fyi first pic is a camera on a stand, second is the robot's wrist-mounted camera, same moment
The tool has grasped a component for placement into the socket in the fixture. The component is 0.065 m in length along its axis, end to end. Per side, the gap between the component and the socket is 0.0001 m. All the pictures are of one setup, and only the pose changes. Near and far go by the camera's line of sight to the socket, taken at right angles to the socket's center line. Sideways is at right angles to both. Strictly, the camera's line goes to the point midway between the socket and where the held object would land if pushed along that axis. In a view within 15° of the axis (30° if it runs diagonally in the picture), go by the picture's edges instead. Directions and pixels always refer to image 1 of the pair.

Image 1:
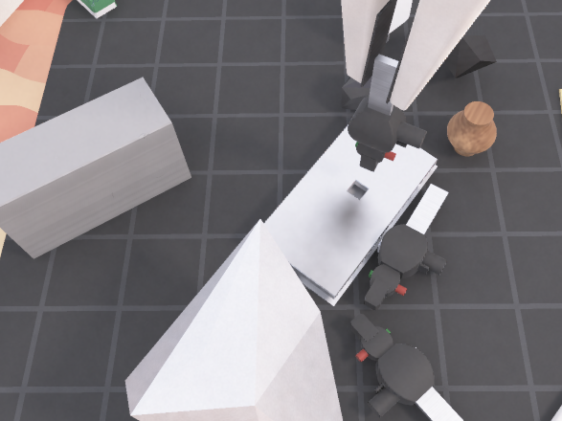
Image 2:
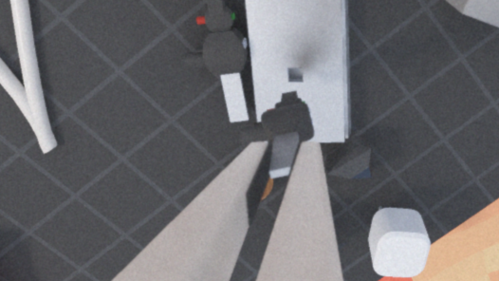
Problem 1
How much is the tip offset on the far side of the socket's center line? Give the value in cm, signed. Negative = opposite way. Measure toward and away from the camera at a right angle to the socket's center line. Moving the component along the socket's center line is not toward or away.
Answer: 0.39
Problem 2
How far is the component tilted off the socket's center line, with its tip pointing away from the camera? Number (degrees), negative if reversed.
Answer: -2
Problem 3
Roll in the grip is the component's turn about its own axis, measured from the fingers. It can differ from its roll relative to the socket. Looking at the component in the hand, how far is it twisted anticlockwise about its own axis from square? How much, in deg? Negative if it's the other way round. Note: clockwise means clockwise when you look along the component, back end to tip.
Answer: 10
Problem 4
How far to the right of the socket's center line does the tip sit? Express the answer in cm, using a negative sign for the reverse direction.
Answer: 0.09
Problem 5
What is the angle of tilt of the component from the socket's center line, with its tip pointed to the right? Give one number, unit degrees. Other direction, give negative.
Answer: 5
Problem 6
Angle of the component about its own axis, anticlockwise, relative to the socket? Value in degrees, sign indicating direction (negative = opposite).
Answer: 10
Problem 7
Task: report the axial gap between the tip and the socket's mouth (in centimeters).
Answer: 1.78

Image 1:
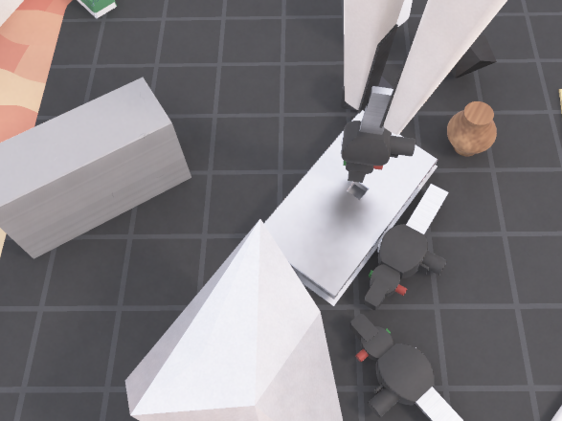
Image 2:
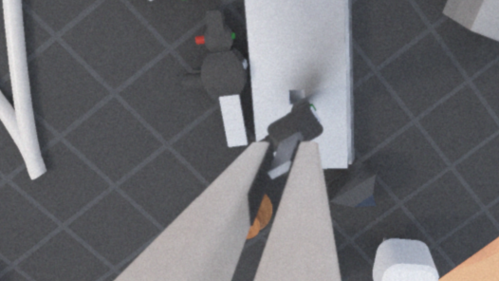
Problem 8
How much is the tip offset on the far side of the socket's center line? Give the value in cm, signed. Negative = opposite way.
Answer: 0.31
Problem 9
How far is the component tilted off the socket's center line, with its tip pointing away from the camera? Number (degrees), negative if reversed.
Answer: 0
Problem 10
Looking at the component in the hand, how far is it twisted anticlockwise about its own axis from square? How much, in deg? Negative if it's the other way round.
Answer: 30
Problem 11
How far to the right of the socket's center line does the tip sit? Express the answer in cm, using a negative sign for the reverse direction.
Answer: -0.31
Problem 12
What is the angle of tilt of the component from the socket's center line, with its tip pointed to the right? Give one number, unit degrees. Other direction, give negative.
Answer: 0
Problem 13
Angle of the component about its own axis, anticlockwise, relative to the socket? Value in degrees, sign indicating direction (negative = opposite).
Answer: 30
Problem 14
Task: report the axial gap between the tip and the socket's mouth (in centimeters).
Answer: 0.52

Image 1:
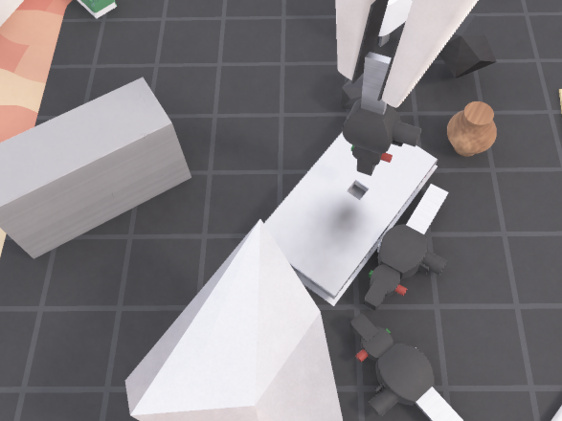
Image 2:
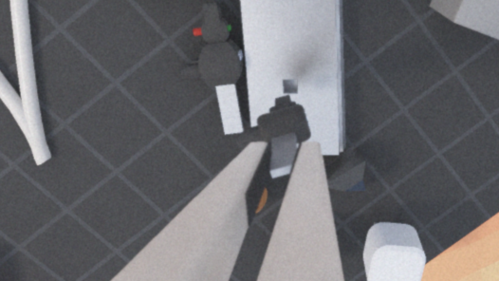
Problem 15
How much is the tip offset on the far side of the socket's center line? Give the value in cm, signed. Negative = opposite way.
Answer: 0.12
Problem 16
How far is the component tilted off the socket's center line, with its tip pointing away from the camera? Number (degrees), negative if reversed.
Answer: -4
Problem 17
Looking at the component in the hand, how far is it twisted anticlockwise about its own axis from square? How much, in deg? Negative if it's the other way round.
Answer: 12
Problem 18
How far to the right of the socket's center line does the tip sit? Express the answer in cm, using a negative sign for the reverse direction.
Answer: 0.04
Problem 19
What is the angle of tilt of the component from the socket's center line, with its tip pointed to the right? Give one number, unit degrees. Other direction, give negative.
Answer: 8
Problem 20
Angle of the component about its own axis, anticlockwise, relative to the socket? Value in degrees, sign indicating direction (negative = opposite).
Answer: 13
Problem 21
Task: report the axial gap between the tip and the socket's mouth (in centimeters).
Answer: 1.81
